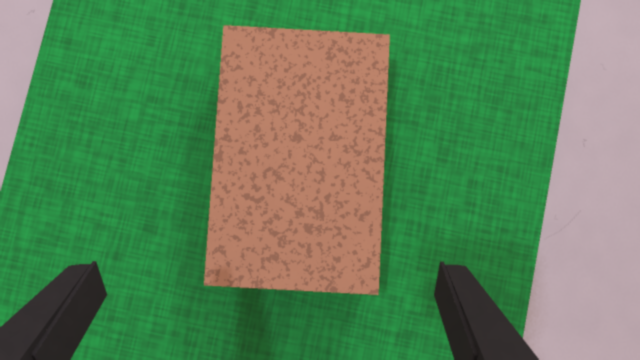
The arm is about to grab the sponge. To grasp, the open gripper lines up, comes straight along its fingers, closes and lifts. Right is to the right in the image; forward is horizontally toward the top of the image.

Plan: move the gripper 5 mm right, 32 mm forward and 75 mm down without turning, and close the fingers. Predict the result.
It's held firmly, and lifts cleanly.

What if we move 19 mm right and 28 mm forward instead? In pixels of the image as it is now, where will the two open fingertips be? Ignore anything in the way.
(194, 146) and (519, 147)

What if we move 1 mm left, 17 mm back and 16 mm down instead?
(127, 337) and (415, 337)
